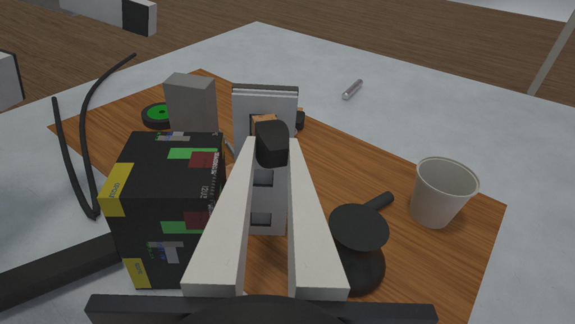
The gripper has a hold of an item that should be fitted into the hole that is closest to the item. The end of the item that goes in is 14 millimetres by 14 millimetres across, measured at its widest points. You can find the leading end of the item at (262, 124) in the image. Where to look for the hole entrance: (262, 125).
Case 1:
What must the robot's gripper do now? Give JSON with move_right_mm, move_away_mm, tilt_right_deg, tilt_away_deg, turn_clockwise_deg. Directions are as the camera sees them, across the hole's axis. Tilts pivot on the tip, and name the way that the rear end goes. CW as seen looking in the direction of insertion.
{"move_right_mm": 0.2, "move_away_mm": 3.3, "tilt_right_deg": -17, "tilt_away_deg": 1, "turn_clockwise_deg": 0}
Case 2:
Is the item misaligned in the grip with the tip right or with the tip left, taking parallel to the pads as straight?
left
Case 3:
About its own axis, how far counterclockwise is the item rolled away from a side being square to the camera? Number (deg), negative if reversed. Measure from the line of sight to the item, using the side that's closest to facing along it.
-21
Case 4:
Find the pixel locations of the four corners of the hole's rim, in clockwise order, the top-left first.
(250, 114), (275, 115), (274, 136), (250, 135)
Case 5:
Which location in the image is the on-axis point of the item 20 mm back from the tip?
(271, 142)
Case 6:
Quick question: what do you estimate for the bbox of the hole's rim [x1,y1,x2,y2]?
[250, 114, 275, 136]
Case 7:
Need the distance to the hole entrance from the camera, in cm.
21.1 cm
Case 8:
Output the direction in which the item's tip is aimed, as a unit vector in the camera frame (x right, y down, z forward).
[-0.29, -0.62, 0.73]
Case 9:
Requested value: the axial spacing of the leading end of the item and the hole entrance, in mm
3.0
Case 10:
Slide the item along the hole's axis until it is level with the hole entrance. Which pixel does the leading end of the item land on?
(262, 121)
